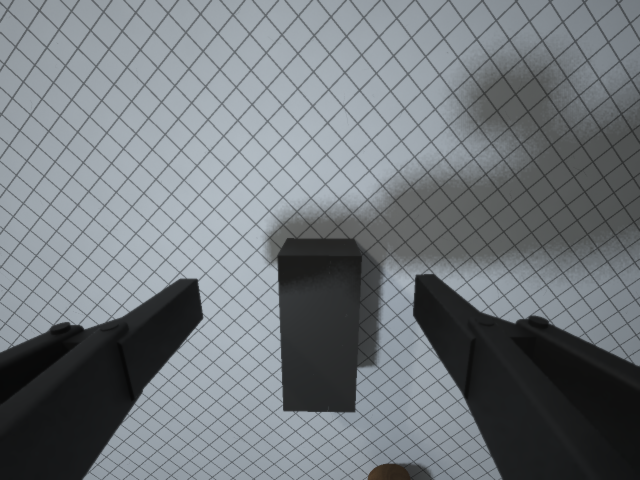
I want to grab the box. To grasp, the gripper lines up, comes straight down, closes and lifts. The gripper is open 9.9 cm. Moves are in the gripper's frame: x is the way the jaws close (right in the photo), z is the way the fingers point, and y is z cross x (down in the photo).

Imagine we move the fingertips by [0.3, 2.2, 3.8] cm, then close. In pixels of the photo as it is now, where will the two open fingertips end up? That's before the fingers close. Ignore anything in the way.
[237, 303] and [396, 300]

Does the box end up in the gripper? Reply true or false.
true

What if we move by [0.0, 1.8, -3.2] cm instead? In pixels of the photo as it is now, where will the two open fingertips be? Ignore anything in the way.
[168, 382] and [439, 380]

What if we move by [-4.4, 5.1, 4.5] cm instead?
[177, 337] and [322, 335]

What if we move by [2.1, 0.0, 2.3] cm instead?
[257, 278] and [438, 275]

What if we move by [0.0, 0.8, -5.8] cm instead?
[105, 428] and [485, 427]

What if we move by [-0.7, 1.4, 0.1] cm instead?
[191, 324] and [397, 321]

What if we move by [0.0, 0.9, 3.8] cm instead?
[230, 283] and [393, 280]

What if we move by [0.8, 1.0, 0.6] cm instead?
[223, 312] and [424, 309]
